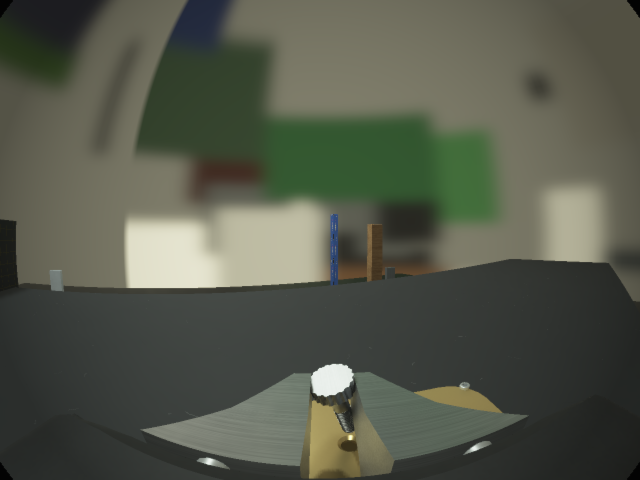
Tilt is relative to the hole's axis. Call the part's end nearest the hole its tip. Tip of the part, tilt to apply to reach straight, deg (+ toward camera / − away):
13.4°
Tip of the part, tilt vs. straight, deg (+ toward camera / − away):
-13.4°
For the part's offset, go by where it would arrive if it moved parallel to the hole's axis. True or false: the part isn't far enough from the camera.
False
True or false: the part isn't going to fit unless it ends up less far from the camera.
True
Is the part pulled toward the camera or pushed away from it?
pushed
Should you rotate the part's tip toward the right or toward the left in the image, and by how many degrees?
Toward the left, 14.3°
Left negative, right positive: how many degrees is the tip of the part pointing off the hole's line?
14.3°
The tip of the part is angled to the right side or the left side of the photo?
It is angled to the right side.
